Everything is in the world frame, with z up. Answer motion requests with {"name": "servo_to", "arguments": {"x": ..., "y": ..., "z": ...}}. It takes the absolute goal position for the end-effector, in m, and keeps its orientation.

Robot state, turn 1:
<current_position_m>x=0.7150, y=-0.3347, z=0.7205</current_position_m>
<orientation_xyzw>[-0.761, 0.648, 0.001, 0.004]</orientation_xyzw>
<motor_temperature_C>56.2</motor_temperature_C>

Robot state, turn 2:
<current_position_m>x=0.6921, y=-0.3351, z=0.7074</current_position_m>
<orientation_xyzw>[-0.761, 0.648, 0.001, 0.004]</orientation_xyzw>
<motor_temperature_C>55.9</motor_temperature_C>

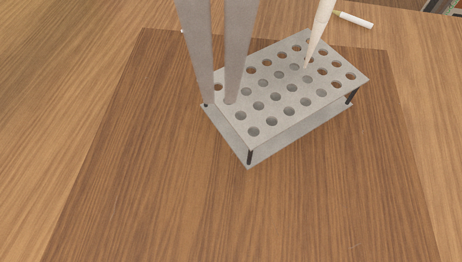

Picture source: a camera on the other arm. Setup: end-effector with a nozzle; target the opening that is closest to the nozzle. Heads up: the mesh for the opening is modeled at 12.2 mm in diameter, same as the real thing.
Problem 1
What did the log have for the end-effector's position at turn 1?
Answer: x=0.7150, y=-0.3347, z=0.7205
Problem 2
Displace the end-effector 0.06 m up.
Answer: {"name": "servo_to", "arguments": {"x": 0.6921, "y": -0.3351, "z": 0.7674}}
